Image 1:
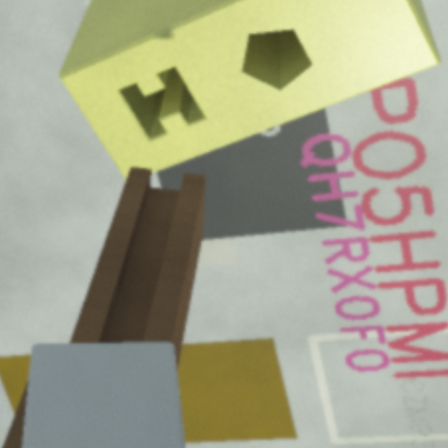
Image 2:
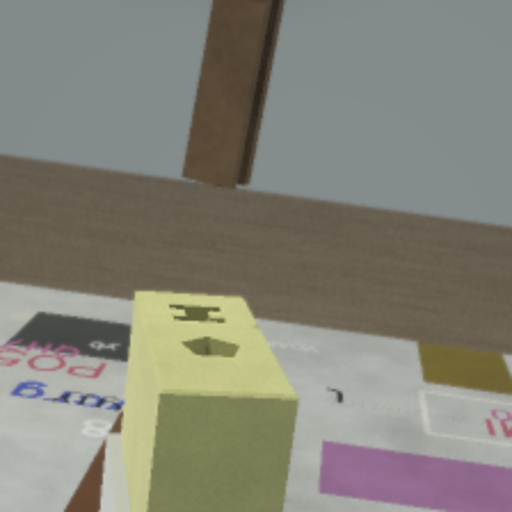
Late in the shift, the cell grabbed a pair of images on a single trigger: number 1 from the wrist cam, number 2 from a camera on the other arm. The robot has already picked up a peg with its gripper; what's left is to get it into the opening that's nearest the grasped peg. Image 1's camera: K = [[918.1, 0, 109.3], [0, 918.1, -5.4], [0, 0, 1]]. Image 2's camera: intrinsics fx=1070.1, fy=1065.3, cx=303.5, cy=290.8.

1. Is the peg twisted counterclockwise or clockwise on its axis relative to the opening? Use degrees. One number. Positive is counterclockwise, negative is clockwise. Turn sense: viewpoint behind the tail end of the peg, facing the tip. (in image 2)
-30
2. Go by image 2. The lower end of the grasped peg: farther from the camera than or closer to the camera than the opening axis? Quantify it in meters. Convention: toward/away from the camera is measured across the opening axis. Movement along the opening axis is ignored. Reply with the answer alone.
Closer, 0.0048 m
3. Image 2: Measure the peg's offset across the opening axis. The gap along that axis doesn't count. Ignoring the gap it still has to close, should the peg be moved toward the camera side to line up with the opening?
No
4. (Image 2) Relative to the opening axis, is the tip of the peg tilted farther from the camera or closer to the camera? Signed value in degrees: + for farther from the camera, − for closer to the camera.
-1
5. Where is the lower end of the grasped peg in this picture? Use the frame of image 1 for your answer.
(167, 201)
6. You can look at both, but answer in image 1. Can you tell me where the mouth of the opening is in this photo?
(161, 104)
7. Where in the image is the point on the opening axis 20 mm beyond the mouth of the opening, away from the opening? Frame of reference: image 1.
(147, 169)
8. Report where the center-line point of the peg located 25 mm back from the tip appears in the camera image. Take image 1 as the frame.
(137, 315)
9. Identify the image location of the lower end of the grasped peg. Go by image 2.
(216, 181)
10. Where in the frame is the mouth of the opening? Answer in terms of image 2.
(197, 312)
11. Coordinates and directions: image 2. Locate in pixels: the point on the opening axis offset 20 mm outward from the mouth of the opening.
(207, 226)
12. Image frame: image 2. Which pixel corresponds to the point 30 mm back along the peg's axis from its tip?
(242, 38)
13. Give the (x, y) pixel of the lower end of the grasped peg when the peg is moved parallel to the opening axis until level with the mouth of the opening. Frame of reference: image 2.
(200, 319)
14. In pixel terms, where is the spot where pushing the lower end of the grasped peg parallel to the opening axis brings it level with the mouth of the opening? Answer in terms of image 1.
(185, 95)
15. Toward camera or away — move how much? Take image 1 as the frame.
2.9 mm away from the camera.
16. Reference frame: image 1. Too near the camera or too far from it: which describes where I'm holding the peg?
Too near the camera.
